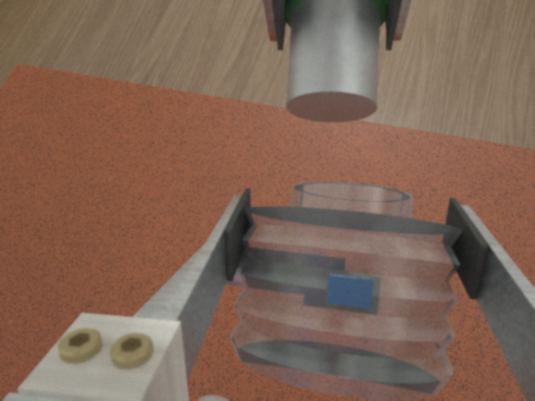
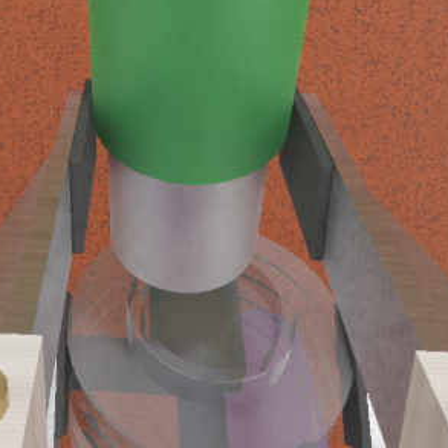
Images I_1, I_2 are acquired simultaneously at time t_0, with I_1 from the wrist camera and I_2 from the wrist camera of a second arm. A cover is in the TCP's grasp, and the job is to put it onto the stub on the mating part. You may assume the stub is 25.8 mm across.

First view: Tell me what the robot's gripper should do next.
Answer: Tilt the cover's rear end 3° right, pivoting on its leading end. Shift the cover 6.7 mm left and 1.9 mm toward the camera. Then slide it straight on.
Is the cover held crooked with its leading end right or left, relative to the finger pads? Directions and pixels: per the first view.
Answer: Right
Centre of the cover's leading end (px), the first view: (351, 192)
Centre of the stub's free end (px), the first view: (330, 108)
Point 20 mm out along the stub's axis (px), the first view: (327, 177)
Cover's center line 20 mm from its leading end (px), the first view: (344, 264)
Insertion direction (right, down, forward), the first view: [0.06, -0.99, 0.12]
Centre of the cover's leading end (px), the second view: (211, 304)
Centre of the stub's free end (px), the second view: (182, 232)
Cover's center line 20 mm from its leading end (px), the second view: (201, 359)
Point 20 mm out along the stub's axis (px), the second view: (178, 299)
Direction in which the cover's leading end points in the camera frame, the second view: [0.00, -0.77, -0.64]
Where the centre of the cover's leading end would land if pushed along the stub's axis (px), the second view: (220, 225)
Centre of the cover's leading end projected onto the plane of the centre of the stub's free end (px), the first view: (354, 111)
